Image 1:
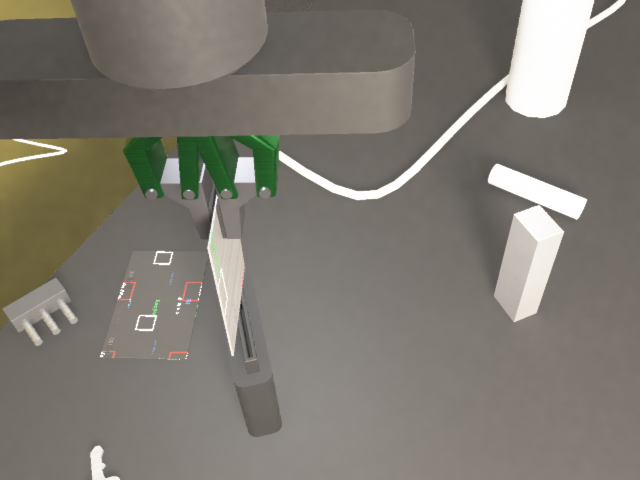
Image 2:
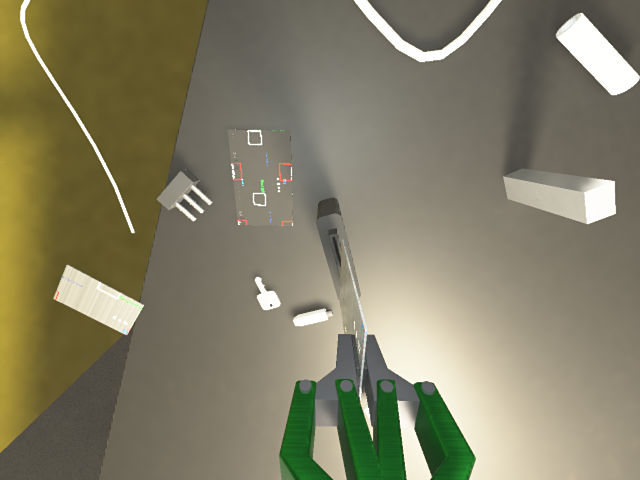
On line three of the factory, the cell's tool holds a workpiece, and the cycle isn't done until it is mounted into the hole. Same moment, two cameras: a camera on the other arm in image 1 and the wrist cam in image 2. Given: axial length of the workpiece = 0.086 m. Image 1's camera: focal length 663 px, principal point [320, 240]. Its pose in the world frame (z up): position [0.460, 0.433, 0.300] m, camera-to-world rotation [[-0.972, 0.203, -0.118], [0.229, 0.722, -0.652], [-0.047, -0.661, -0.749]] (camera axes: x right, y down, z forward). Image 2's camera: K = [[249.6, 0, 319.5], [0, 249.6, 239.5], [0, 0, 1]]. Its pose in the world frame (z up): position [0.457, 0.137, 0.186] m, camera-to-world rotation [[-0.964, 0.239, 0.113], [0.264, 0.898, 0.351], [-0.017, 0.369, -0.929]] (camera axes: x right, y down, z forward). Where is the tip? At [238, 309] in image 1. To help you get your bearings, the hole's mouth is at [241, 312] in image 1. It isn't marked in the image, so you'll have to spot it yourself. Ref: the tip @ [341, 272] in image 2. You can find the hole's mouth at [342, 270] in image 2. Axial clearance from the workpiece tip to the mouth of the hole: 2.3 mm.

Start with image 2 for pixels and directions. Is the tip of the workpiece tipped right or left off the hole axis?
Left

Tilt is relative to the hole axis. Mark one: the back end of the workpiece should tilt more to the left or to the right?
left

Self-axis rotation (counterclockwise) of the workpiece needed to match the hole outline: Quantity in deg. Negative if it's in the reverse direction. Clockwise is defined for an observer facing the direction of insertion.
15

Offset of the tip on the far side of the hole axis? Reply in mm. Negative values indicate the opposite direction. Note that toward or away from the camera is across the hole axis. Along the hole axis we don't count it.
-0.2

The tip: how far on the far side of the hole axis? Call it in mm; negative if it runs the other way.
-0.2
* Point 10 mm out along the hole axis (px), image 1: [238, 300]
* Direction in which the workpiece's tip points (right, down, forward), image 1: [0.01, 0.63, 0.78]
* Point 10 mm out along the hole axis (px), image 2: [343, 277]
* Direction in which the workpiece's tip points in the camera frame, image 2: [-0.02, -0.41, 0.91]
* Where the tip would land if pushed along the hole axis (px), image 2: [340, 270]
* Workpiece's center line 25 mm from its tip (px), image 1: [233, 281]
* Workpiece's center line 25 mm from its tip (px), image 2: [345, 292]
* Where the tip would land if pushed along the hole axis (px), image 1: [239, 312]

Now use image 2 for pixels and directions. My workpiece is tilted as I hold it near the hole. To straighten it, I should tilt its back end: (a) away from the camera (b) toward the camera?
b

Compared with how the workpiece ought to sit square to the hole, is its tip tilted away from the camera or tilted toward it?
Toward it

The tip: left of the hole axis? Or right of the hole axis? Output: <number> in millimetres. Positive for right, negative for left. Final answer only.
-1.2
